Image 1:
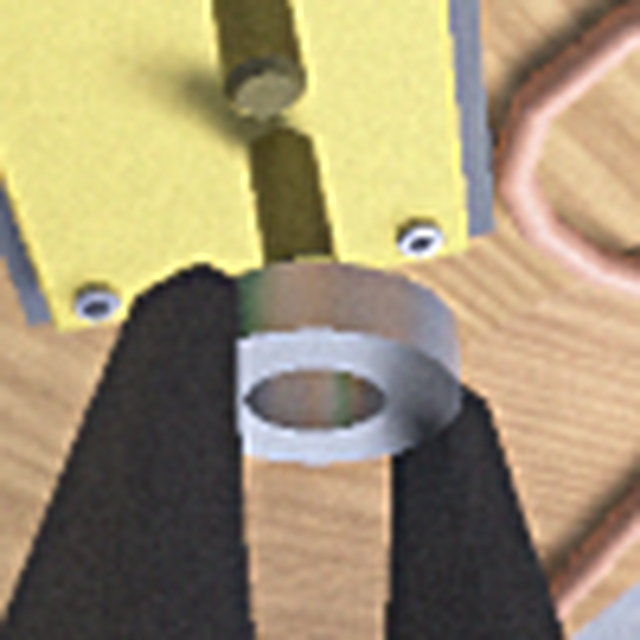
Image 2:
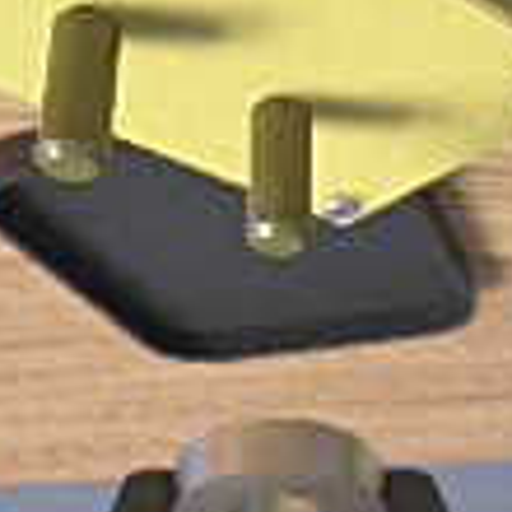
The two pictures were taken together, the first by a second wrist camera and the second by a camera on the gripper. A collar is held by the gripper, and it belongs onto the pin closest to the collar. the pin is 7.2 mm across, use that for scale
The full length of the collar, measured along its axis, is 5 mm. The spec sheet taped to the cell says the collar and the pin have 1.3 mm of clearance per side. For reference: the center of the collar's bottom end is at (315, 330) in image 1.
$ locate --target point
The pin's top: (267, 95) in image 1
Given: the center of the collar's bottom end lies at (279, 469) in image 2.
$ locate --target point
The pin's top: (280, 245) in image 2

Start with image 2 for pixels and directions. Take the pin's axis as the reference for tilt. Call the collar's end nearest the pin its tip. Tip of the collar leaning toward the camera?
No
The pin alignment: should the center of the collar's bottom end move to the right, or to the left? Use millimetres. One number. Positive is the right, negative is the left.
0.0
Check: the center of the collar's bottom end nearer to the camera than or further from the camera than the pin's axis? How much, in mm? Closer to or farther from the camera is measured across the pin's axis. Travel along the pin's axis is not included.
further, 0.6 mm
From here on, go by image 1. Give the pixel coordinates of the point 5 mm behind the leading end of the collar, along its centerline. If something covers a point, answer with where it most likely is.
(315, 397)
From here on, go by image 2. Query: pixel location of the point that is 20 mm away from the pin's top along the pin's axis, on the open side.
(279, 428)
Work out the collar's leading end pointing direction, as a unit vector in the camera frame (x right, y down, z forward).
[0.00, -0.73, 0.68]
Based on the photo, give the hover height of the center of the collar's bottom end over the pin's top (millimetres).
23.9 mm
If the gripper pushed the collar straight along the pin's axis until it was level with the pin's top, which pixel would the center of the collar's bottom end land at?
(280, 248)
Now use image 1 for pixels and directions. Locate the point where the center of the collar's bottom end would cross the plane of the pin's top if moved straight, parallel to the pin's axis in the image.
(272, 91)
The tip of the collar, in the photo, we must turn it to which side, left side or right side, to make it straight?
left
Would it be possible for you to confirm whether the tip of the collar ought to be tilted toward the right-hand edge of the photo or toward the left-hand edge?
It ought to be tilted toward the left-hand edge.
